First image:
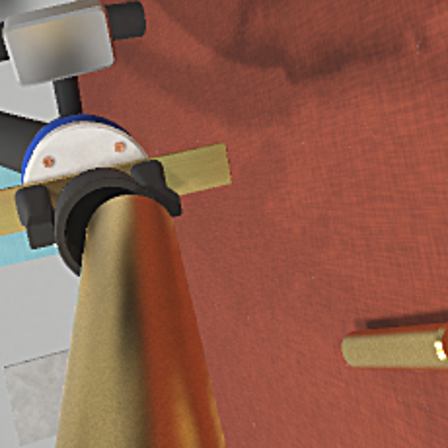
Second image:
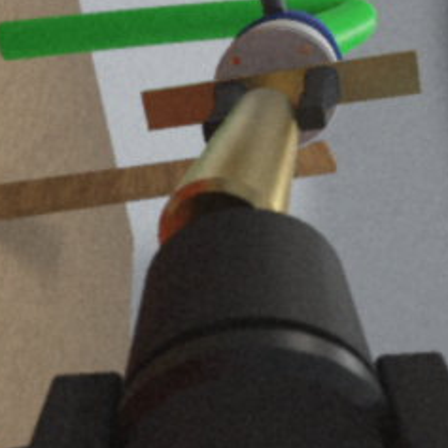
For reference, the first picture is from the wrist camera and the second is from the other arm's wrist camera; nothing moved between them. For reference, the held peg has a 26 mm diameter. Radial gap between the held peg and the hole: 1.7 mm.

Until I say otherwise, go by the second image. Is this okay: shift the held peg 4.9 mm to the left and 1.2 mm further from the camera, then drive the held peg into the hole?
No. That move goes the wrong way. Tilt the held peg's tail end 9.7 degrees to the left and 9.3 degrees nearer to the camera, pivoting on its tip. Move the held peg 4.9 mm to the right and 1.2 mm further from the camera. Then slide it straight in.
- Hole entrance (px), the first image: (111, 232)
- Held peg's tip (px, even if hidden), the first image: (131, 233)
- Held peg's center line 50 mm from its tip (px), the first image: (135, 335)
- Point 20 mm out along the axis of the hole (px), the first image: (119, 248)
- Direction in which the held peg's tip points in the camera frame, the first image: [-0.03, -0.35, 0.94]
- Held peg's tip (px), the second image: (218, 243)
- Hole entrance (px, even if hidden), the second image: (245, 291)
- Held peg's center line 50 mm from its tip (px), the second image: (249, 160)
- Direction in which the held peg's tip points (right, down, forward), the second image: [-0.13, 0.20, -0.97]
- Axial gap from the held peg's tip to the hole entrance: 12.2 mm
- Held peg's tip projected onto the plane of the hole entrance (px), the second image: (217, 286)
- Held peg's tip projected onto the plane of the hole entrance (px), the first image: (125, 224)
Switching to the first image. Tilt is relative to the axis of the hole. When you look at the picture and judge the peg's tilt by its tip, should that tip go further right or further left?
The tip should go further left.
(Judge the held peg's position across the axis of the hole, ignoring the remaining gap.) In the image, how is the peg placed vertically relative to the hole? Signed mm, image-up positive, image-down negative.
+2.3 mm
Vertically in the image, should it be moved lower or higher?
Lower
